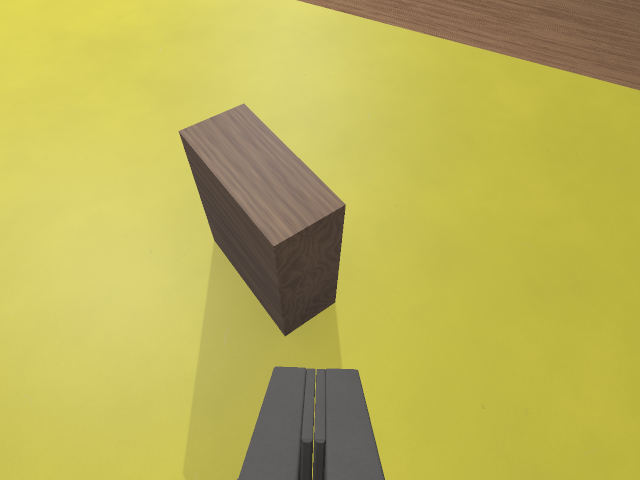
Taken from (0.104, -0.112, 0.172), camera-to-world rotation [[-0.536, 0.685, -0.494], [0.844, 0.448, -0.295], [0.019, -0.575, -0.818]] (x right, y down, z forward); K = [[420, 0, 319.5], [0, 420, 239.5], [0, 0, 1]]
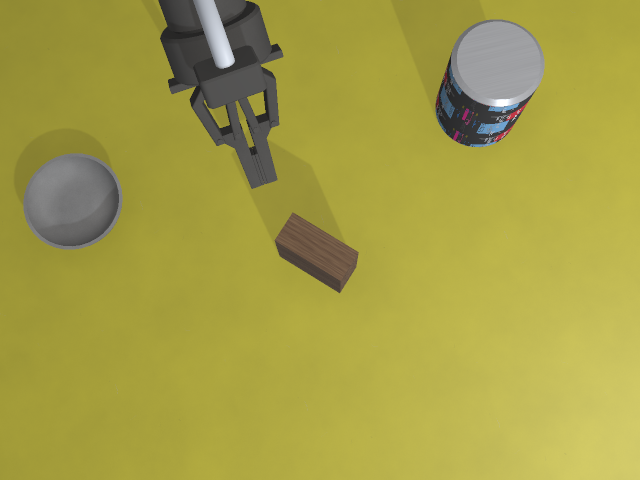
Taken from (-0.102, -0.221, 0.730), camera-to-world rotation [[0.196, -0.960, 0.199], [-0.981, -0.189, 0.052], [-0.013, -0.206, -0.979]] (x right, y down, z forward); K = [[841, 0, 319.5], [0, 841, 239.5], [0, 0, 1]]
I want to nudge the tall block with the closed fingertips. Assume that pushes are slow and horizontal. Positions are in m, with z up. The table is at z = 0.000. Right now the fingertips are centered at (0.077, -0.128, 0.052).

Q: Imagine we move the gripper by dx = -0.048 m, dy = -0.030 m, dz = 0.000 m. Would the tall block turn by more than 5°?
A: Yes.

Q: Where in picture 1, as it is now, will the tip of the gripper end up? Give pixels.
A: (316, 231)

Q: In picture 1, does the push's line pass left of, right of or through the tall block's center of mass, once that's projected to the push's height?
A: Right of it

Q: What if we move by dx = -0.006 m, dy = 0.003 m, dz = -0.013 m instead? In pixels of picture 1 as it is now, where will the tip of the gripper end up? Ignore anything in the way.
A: (334, 396)

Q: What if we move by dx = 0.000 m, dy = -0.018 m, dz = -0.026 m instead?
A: (268, 387)
